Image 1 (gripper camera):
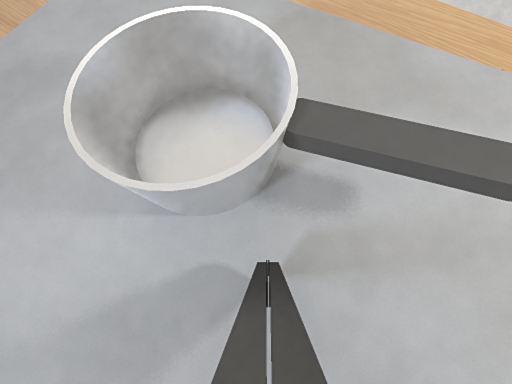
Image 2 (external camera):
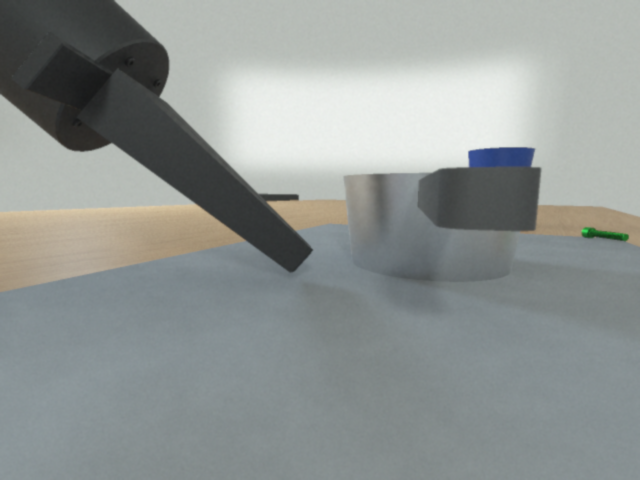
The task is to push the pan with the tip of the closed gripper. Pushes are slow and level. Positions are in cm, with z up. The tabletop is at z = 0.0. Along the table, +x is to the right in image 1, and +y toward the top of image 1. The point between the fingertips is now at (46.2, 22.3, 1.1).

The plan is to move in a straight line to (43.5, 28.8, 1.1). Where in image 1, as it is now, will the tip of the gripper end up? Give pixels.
(224, 169)

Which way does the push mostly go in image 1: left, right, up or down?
up

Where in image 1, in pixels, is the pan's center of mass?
(209, 128)

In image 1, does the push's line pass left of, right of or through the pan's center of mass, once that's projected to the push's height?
Through it

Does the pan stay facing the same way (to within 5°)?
Yes.

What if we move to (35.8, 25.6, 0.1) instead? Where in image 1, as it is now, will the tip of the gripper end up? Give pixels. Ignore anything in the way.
(109, 222)

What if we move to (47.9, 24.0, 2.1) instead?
(298, 238)
